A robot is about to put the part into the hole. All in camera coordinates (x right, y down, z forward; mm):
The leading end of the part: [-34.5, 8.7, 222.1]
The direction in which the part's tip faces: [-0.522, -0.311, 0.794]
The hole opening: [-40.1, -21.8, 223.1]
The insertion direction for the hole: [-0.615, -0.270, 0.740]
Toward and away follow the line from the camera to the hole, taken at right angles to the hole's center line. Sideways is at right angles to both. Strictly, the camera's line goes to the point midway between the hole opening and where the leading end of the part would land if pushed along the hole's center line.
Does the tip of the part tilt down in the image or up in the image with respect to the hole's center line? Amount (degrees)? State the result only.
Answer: Up, 5°

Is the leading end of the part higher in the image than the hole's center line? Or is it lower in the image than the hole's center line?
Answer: Lower

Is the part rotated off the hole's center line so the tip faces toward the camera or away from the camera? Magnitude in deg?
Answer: Away, 5°

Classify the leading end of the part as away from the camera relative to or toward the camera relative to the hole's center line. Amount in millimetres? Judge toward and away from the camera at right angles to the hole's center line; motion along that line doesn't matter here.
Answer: Away, 14.1 mm
